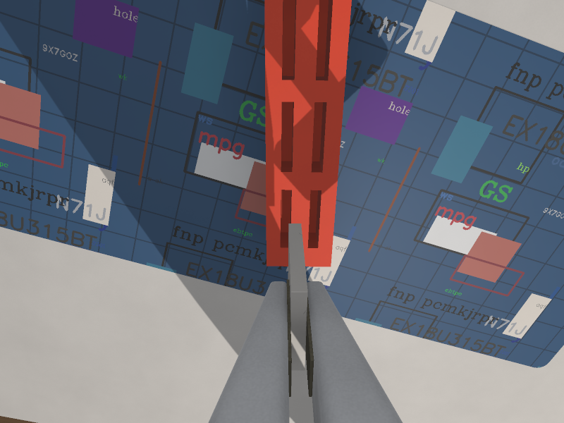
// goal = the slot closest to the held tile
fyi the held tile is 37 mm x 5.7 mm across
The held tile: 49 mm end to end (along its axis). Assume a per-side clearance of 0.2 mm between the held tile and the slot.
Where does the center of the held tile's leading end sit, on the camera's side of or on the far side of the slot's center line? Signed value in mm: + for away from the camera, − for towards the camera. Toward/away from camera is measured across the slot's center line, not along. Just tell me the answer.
-2
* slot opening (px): (285, 219)
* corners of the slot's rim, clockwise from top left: (280, 189), (291, 189), (290, 247), (280, 247)
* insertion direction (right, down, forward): [0.01, -0.43, 0.90]
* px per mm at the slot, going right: 1.7
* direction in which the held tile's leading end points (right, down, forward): [0.00, -0.44, 0.90]
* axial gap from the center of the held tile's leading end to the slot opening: 45 mm
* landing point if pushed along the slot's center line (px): (292, 216)
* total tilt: 1 degree
